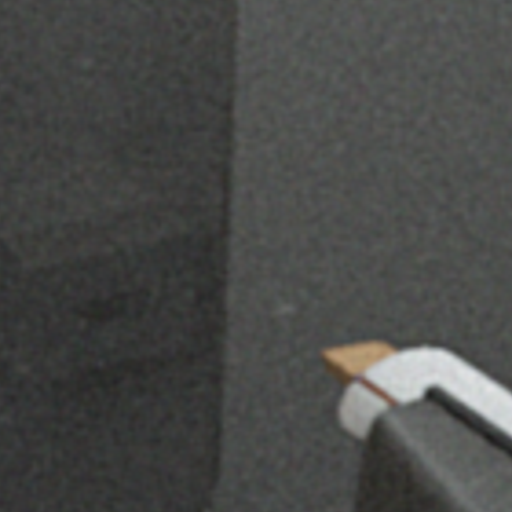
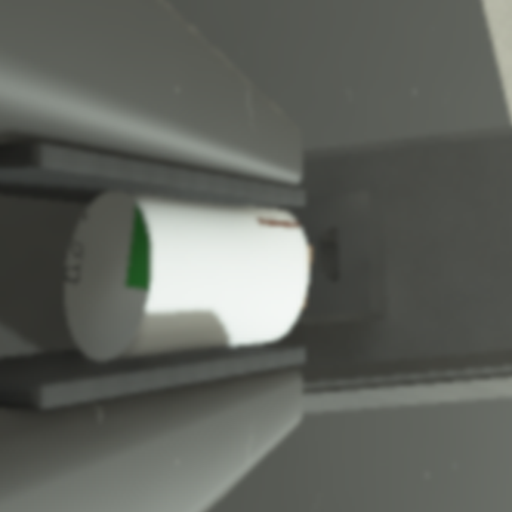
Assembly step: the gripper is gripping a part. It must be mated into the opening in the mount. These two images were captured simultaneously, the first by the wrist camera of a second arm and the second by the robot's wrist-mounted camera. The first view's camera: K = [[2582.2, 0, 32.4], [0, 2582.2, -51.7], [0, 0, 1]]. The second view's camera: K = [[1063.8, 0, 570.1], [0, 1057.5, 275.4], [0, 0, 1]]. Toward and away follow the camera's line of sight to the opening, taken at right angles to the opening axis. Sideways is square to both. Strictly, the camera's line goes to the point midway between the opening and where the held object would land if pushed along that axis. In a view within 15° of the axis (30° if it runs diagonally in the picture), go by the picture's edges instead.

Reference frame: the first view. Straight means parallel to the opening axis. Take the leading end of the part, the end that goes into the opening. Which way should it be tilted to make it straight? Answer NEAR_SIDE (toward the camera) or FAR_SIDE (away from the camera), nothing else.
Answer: FAR_SIDE
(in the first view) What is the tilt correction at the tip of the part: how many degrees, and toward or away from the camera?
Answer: 9° away from the camera
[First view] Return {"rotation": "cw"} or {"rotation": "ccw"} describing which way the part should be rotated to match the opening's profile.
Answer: {"rotation": "ccw"}
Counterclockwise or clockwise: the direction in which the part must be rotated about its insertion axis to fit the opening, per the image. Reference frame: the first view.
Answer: counterclockwise
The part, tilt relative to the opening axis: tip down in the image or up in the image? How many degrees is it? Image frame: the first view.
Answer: Down, 7 degrees
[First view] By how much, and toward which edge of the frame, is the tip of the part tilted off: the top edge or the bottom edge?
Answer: 7° toward the bottom edge
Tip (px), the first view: (349, 357)
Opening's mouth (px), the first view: (113, 308)
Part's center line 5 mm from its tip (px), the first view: (396, 390)
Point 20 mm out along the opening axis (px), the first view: (235, 436)
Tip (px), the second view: (299, 275)
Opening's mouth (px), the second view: (328, 254)
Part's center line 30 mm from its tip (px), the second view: (110, 275)
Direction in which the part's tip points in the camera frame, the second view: [0.20, 0.00, 0.98]
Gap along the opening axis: 23 mm
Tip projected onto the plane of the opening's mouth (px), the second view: (378, 311)
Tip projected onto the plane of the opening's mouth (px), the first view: (200, 219)
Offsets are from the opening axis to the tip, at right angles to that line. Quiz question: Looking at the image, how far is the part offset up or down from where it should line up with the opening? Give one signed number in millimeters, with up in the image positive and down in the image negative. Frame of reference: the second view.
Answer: -4 mm
